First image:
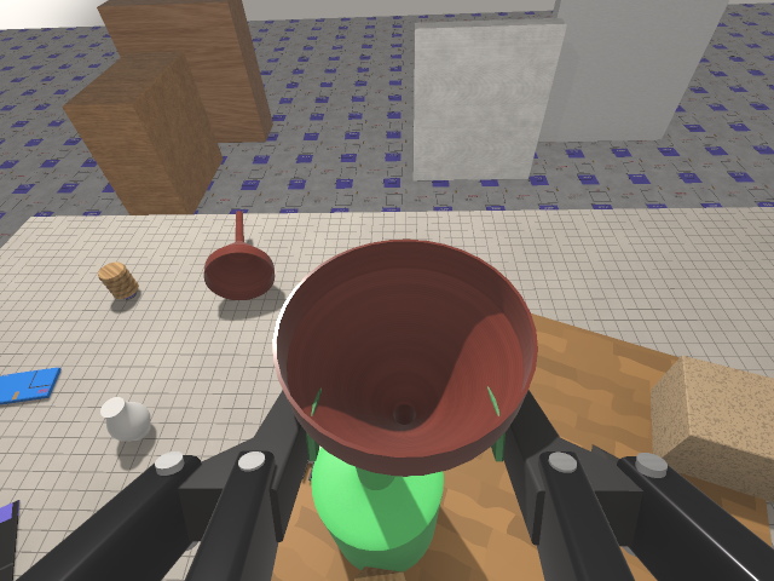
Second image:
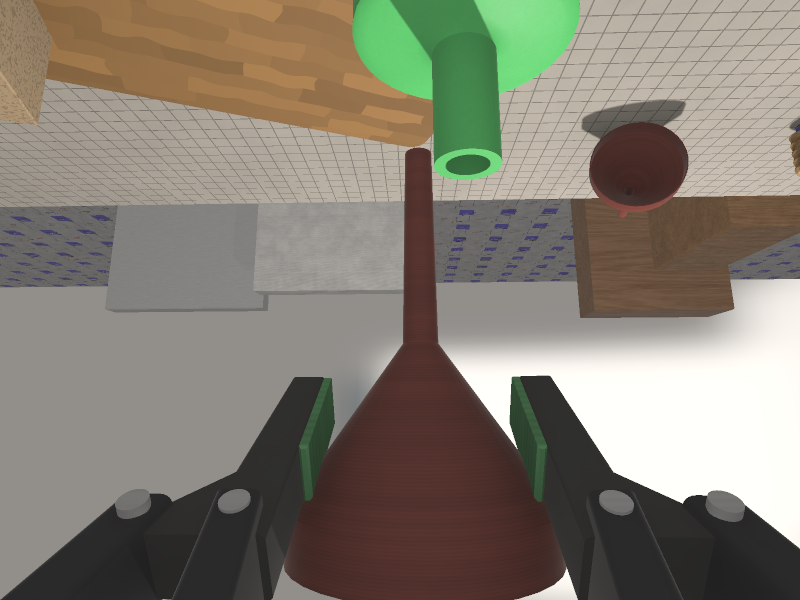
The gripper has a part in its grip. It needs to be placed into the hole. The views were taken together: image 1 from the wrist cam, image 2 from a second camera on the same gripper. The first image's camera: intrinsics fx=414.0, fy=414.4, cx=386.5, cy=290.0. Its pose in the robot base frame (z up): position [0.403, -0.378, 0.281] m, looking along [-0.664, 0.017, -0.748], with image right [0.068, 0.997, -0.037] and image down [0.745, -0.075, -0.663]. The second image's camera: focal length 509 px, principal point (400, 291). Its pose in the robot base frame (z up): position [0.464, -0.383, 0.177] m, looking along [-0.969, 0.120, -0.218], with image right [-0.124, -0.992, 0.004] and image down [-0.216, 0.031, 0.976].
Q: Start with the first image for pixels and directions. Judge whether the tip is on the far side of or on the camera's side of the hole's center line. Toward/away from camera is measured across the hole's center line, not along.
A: camera's side
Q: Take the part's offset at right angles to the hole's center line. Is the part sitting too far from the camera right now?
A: No
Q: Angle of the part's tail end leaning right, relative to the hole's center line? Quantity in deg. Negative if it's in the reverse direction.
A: 0.0
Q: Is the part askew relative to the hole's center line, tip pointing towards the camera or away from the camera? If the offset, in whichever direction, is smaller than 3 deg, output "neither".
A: neither
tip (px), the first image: (405, 468)
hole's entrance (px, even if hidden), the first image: (372, 441)
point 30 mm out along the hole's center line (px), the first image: (366, 408)
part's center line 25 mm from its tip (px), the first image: (404, 442)
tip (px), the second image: (418, 154)
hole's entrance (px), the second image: (467, 165)
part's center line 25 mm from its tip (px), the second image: (419, 250)
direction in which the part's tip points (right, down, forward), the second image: [0.00, -0.98, 0.22]
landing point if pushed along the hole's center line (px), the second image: (418, 145)
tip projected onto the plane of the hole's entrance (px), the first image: (405, 470)
